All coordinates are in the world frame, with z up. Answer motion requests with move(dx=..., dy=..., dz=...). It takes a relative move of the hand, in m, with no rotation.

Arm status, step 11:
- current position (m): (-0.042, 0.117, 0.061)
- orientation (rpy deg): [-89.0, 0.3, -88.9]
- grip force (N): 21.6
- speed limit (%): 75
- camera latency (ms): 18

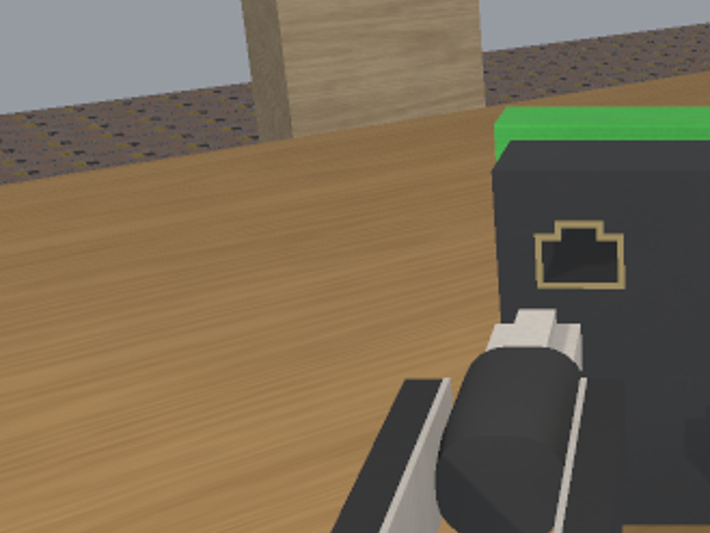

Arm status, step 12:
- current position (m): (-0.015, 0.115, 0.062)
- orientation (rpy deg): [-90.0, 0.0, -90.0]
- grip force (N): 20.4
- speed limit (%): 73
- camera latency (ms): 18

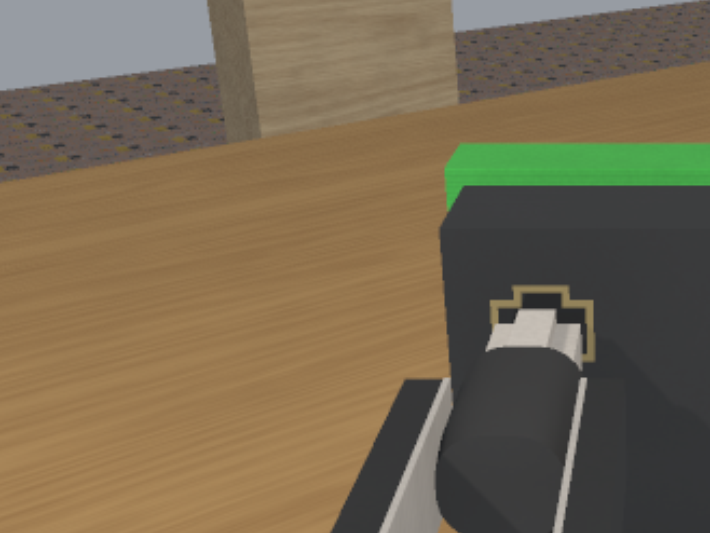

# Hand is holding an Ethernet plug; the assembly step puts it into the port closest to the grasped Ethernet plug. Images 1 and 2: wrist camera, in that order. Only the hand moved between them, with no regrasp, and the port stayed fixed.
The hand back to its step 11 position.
move(dx=-0.027, dy=0.002, dz=-0.001)
